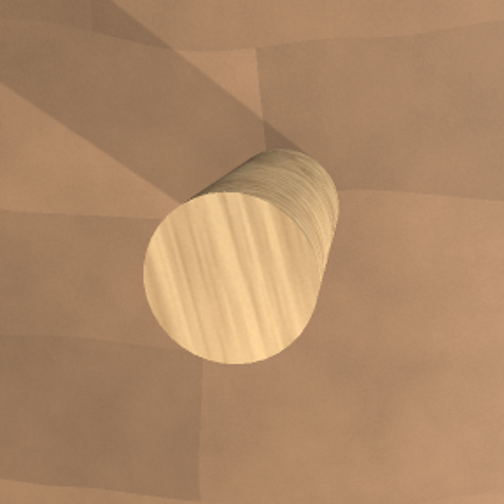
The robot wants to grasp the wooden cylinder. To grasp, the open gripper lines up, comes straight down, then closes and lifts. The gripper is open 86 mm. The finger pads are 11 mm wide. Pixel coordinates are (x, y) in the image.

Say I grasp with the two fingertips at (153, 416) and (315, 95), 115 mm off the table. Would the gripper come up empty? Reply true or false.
false
